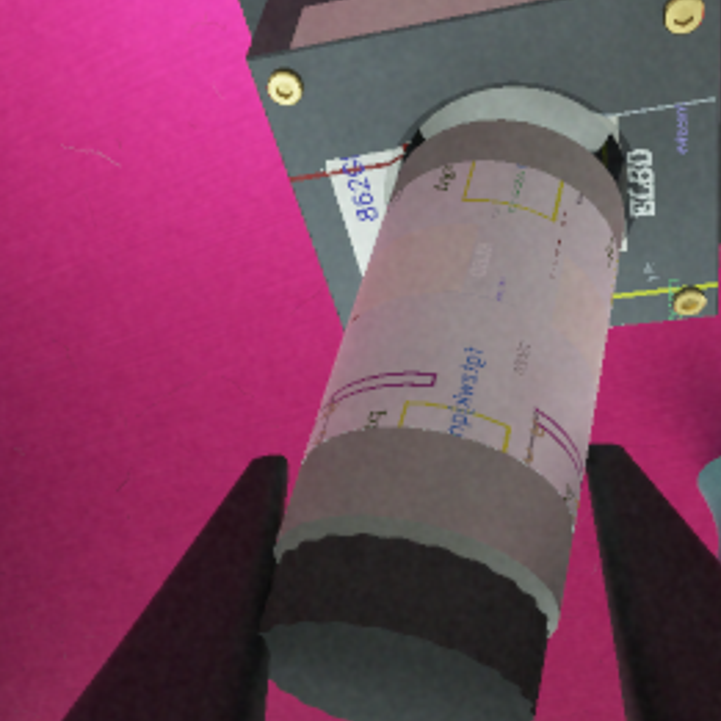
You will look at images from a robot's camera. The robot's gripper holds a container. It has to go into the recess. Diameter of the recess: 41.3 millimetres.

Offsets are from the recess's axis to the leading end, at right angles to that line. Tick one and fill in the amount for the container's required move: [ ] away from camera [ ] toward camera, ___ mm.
Away from camera, 2.7 mm
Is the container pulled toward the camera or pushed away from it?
pulled
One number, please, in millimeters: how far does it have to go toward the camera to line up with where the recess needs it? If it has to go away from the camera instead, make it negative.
-2.7 mm
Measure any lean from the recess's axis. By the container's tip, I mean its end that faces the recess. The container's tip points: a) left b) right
b
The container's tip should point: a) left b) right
a
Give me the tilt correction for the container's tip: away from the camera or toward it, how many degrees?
Away from the camera, 6.8°
